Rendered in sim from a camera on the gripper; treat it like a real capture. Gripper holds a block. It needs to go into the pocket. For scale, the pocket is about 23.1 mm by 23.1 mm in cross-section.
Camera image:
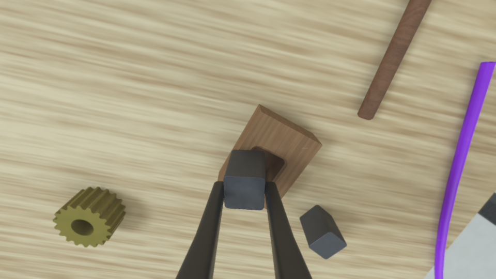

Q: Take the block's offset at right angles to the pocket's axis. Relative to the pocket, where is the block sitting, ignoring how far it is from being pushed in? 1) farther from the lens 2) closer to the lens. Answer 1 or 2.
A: 2

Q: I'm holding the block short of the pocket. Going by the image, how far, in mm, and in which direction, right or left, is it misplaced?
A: 8.8 mm, left

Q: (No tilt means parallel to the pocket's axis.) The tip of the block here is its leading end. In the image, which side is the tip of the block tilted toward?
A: Right

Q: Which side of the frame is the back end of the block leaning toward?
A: Left

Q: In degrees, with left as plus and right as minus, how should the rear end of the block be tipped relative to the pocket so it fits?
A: -5°

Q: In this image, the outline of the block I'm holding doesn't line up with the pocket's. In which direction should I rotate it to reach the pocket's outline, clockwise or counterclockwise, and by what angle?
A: Clockwise, 29°.
